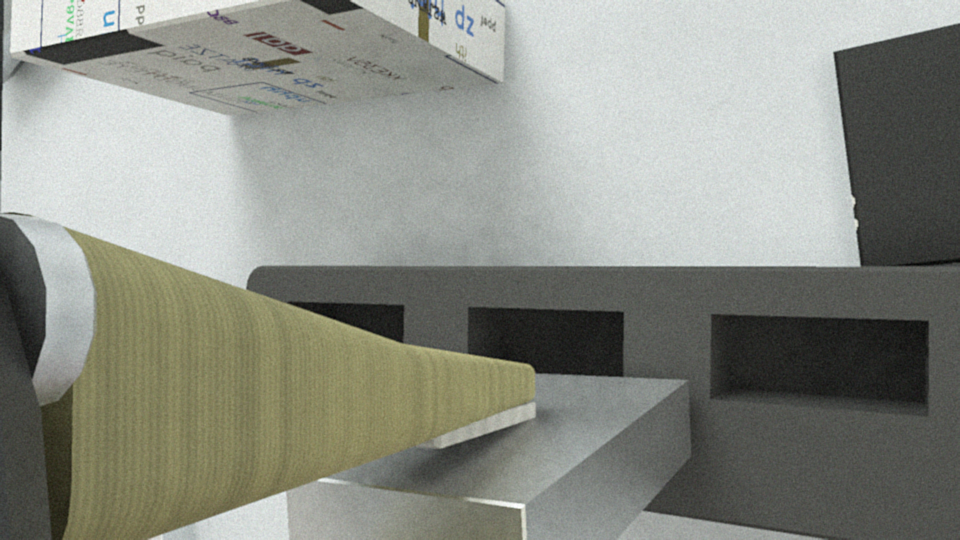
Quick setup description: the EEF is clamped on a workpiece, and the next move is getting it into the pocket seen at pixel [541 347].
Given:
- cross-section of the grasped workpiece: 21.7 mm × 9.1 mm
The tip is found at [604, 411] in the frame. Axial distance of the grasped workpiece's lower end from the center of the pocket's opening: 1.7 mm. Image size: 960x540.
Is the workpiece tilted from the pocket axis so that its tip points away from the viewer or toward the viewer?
Toward

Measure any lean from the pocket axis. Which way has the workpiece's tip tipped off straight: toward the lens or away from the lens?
Toward the lens, by 2°.

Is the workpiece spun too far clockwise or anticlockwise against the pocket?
anticlockwise

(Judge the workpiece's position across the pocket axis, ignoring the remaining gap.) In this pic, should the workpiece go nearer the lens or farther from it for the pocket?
Farther

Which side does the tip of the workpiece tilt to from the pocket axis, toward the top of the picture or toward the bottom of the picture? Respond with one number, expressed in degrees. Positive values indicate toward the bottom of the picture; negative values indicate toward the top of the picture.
-5

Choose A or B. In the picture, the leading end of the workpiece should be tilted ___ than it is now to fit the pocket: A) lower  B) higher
A
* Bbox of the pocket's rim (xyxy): [466, 306, 624, 392]
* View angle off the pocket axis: 24 degrees
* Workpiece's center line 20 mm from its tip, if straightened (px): [539, 436]
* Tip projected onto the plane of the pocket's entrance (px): [608, 410]
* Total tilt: 5 degrees
